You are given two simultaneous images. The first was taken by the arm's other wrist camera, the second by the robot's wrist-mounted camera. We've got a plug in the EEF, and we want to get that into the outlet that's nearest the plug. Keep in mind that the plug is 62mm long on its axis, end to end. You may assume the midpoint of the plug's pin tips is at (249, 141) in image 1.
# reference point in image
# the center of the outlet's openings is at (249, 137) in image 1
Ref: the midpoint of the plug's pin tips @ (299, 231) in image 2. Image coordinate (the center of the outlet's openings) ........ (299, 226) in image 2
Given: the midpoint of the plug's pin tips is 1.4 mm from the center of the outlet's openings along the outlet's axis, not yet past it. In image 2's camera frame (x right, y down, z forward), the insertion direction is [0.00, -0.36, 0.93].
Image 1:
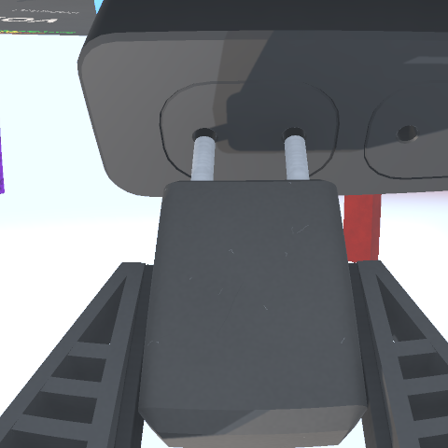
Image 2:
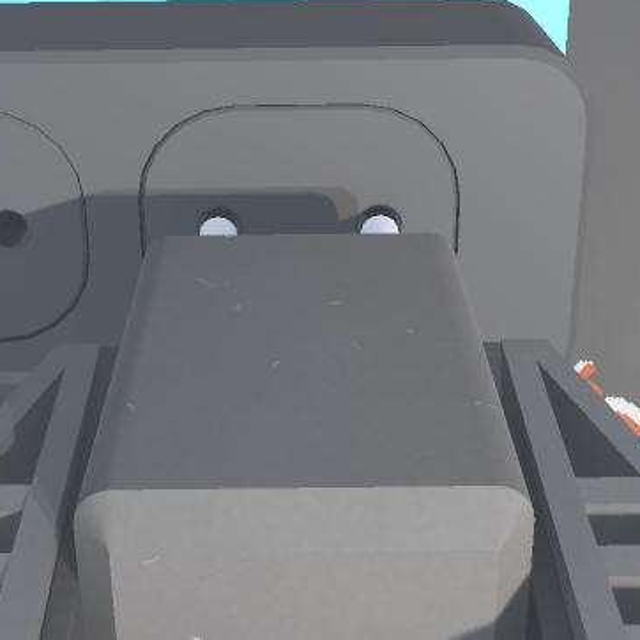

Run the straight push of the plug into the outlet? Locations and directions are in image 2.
Yes. It's lined up and straight, so push it straight in.
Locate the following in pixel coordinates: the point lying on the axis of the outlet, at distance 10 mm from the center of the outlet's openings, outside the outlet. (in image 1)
(249, 172)
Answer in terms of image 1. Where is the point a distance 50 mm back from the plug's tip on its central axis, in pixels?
(252, 371)
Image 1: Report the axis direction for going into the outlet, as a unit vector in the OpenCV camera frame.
[-0.02, -0.64, 0.77]
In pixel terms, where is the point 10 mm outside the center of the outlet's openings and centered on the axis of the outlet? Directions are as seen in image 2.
(300, 263)
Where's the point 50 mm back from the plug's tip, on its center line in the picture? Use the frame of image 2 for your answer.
(303, 503)
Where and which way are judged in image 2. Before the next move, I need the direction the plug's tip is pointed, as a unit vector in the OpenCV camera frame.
[0.00, -0.36, 0.93]
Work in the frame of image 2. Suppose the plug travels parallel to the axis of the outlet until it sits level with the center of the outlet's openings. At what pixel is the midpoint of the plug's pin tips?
(298, 226)
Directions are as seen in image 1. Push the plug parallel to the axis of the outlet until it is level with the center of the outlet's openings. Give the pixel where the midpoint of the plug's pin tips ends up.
(249, 137)
